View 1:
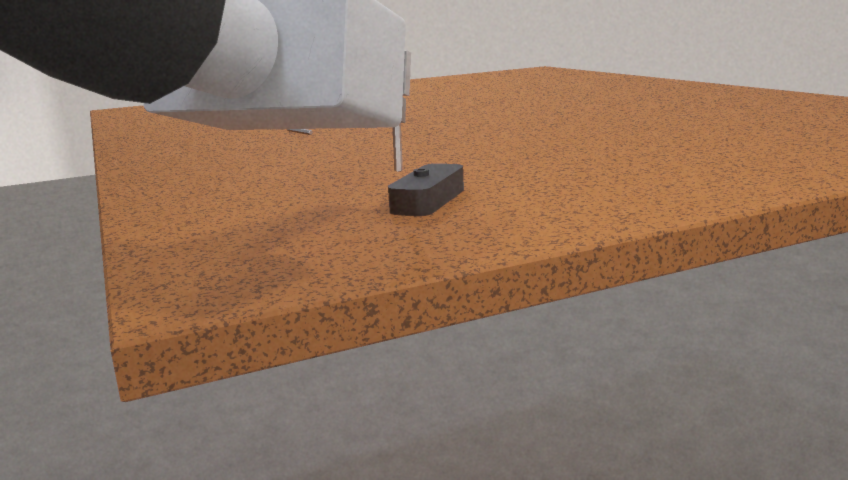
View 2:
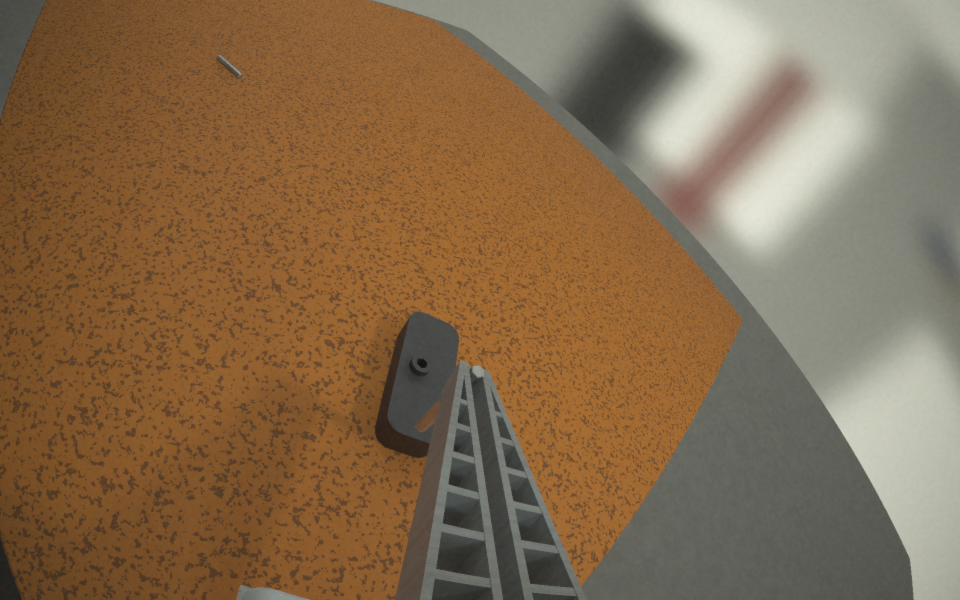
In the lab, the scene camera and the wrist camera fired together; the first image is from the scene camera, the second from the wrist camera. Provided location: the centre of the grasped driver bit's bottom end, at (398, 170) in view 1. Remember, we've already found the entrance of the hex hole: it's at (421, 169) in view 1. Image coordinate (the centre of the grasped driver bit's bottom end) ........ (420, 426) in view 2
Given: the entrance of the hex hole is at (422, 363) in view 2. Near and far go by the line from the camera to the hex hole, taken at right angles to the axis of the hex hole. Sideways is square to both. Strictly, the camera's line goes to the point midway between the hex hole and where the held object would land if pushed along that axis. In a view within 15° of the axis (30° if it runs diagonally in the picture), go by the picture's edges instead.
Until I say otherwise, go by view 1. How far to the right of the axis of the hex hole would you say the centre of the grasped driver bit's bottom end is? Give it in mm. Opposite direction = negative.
-15.9
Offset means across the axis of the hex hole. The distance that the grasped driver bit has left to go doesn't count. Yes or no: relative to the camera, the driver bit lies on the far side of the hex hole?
No
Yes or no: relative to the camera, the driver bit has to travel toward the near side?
No
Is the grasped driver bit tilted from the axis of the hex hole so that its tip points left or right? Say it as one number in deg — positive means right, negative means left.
-1
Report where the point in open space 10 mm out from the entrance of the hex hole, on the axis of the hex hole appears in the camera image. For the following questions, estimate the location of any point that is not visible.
(420, 156)
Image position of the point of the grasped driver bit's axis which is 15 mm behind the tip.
(397, 149)
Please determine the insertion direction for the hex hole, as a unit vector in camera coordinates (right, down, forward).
[0.05, 0.95, 0.31]
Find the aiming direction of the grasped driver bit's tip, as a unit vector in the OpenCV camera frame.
[0.03, 0.95, 0.31]
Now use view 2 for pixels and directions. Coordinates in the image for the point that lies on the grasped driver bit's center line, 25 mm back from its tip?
(446, 402)
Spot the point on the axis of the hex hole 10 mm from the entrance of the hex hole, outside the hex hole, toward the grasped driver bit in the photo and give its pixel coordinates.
(430, 352)
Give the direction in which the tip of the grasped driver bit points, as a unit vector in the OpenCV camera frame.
[-0.52, 0.61, 0.59]
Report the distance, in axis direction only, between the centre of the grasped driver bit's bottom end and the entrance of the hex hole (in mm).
8.8
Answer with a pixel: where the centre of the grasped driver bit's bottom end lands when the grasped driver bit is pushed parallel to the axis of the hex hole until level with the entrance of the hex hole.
(412, 434)
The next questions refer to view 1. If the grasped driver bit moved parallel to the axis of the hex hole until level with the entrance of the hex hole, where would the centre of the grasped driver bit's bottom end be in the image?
(399, 183)
